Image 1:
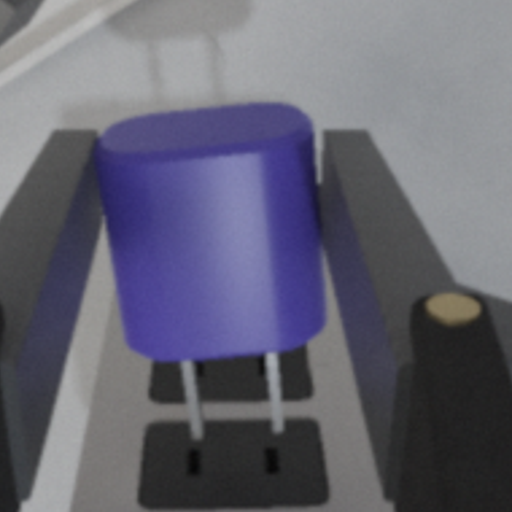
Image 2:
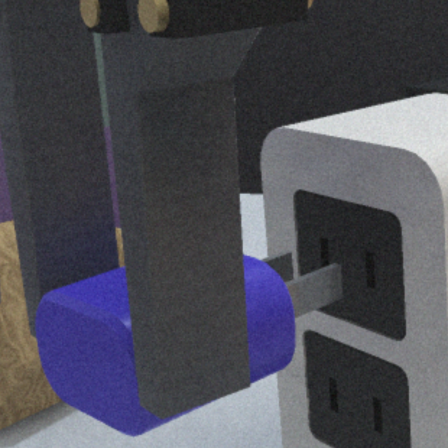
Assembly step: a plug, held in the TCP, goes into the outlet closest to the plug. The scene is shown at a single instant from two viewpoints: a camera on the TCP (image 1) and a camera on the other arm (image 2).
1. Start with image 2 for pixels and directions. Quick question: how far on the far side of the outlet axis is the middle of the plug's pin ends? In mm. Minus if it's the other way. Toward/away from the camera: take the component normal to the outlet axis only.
1.0
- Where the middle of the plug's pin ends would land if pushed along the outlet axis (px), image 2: (343, 263)
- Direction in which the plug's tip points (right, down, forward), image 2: [0.74, -0.24, 0.63]
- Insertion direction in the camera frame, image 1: [0.02, 0.95, 0.32]
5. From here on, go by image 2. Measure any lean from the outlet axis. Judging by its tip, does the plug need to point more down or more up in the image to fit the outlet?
down
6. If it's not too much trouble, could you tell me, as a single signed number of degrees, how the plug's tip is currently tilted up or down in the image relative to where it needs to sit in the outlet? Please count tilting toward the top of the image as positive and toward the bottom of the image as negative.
+2.6°
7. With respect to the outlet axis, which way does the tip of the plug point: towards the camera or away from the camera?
Away
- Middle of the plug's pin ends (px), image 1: (238, 426)
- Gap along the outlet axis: 6.9 mm
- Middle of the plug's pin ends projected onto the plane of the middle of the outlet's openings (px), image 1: (238, 459)
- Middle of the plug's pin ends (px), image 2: (315, 273)
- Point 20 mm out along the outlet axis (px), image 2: (261, 290)
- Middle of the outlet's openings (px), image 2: (346, 262)
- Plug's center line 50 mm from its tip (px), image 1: (202, 128)
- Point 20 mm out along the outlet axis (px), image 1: (231, 359)
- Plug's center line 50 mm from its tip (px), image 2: (86, 363)
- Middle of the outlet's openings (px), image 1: (233, 461)
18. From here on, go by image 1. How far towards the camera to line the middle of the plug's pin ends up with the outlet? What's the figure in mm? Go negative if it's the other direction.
0.4
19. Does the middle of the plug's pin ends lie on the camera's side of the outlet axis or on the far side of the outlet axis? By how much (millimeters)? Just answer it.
Far side, 0.4 mm
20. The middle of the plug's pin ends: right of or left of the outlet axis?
Right
